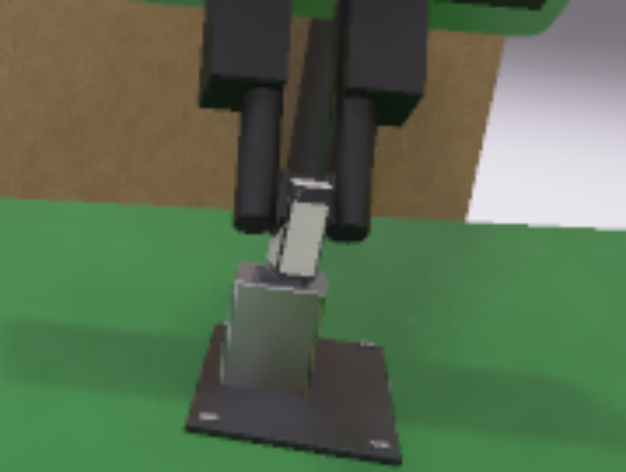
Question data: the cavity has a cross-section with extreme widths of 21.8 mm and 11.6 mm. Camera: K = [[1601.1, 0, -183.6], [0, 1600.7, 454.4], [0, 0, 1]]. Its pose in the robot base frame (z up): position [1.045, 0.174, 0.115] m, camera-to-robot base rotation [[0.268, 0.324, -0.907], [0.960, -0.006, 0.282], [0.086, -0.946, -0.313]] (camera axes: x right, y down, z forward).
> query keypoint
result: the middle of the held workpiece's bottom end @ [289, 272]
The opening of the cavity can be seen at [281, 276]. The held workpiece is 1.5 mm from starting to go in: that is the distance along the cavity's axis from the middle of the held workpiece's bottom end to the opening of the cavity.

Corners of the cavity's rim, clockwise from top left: [261, 267], [302, 272], [302, 286], [259, 280]
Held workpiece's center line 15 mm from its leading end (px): [300, 220]
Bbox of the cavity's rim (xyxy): [259, 267, 302, 286]
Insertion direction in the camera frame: [-0.09, 0.95, 0.31]
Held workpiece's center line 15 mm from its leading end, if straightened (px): [299, 220]
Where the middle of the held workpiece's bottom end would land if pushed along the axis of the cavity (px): [288, 277]
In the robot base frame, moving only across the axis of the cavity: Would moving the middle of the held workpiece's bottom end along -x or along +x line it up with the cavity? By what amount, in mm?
1.2 mm -x
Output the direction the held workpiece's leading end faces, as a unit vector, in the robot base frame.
[-0.01, -0.02, -1.00]
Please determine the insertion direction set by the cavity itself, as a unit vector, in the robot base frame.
[0.00, 0.00, -1.00]
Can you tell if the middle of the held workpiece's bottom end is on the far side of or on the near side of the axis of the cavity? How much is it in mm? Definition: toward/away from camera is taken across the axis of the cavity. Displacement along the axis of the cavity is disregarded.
Hard to tell from this view: probably between 14.0 mm to the near side and 10.0 mm to the far side. I'd look again from closer, or from another side.
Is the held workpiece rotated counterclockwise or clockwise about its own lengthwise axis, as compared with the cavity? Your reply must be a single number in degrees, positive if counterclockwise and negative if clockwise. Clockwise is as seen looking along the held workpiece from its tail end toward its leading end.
11
